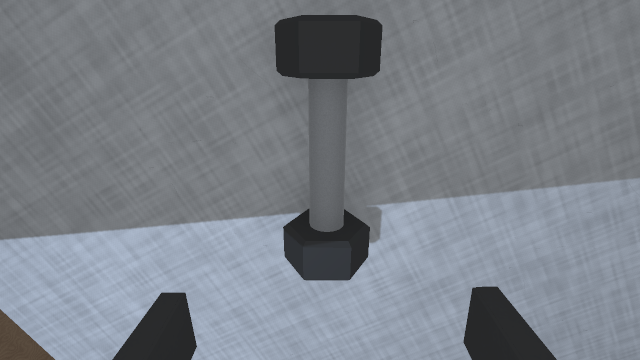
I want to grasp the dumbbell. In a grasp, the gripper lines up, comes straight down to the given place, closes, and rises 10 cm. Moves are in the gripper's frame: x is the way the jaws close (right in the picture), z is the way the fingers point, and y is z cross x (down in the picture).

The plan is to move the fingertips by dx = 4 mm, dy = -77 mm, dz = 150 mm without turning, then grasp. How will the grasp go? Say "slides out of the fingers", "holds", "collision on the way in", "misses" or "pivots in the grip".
pivots in the grip
